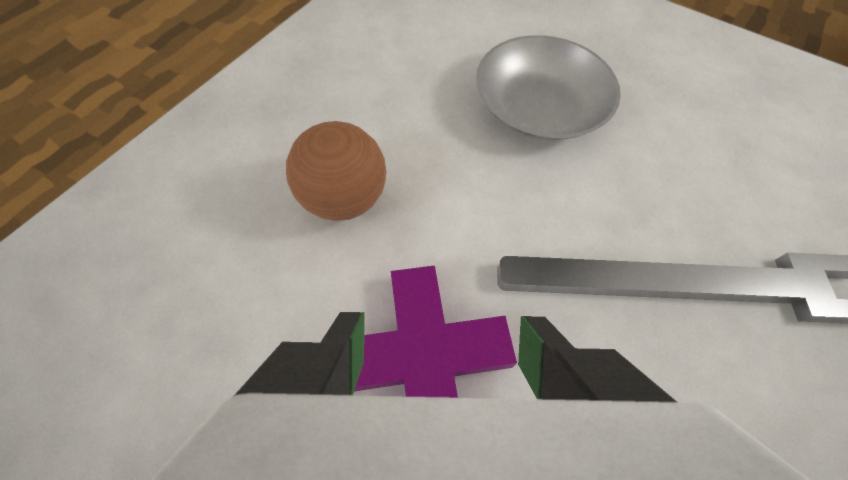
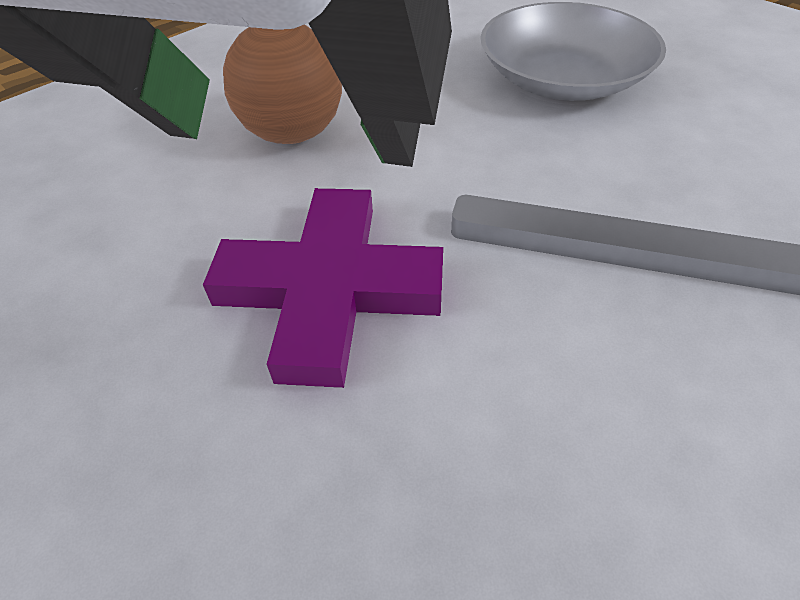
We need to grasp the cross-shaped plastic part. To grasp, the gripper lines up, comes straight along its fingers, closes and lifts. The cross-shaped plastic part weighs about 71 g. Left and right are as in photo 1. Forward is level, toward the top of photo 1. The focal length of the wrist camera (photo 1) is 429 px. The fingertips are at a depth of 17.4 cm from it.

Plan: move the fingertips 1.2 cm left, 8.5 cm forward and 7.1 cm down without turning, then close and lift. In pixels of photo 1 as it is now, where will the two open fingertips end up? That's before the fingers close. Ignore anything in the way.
[365, 235] and [462, 238]

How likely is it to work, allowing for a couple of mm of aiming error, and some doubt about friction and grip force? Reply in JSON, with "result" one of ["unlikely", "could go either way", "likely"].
{"result": "unlikely"}

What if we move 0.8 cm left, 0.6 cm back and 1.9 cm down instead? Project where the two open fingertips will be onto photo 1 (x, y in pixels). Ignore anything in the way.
[350, 360] and [494, 363]

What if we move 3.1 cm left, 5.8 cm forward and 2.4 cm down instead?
[316, 238] and [438, 241]

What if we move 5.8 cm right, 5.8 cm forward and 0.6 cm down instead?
[492, 223] and [622, 226]

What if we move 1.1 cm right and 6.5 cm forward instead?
[396, 201] and [527, 205]

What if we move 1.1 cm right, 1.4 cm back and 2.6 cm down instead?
[393, 384] and [535, 387]

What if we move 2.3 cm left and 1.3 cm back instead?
[302, 370] and [463, 373]
